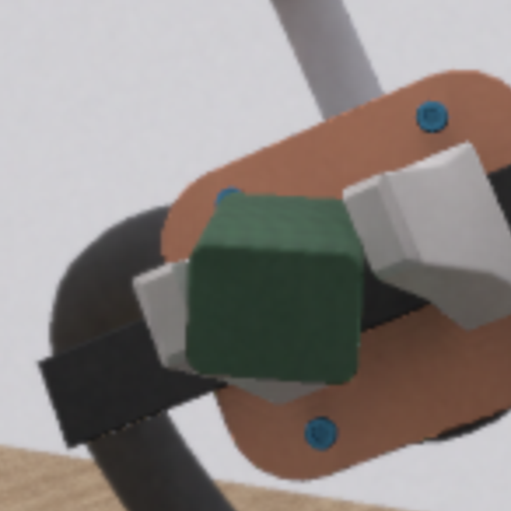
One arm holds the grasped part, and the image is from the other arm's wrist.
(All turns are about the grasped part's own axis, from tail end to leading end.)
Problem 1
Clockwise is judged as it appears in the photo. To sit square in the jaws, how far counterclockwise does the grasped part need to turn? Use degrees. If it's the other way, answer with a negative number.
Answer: 27
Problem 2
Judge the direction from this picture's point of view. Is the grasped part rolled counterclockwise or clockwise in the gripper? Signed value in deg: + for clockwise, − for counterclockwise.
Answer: 27
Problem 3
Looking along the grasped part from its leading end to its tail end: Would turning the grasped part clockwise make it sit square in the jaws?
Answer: no
